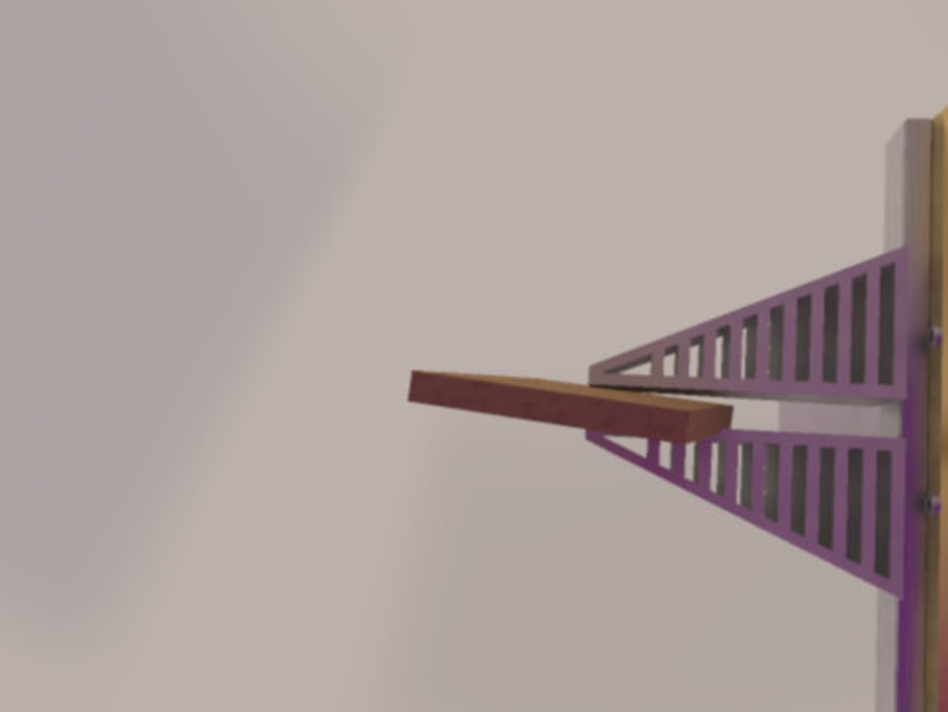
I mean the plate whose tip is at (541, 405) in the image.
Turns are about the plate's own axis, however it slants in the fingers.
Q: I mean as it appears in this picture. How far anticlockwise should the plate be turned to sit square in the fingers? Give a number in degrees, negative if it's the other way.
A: 6
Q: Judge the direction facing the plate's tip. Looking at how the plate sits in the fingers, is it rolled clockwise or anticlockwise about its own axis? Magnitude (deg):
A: clockwise, 6 deg
